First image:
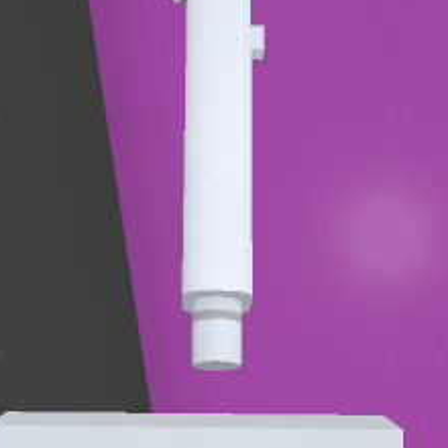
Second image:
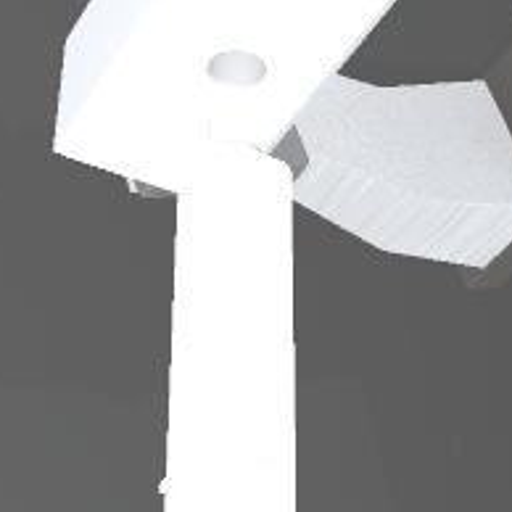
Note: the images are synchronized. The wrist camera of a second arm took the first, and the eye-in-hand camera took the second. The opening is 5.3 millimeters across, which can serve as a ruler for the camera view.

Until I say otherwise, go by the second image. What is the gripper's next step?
It's lined up and straight, so slide it straight in.
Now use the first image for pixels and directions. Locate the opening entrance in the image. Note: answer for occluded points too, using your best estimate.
(214, 427)
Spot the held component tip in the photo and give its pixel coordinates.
(216, 365)
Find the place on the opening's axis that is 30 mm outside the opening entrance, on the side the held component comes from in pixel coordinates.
(215, 126)
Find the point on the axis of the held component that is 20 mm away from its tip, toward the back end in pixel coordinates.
(217, 165)
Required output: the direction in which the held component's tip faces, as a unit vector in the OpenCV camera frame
[-0.01, 0.93, -0.38]
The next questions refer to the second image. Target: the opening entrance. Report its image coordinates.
(236, 71)
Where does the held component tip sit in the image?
(235, 119)
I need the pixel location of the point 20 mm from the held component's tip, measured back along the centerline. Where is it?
(233, 311)
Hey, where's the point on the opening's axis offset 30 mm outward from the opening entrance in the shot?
(230, 358)
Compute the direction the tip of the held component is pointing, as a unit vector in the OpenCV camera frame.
[0.02, -0.76, 0.64]
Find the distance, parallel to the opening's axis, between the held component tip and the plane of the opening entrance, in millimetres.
5.8 mm
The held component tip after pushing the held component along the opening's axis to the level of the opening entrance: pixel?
(236, 70)
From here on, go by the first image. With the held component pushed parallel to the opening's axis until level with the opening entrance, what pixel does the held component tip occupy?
(216, 427)
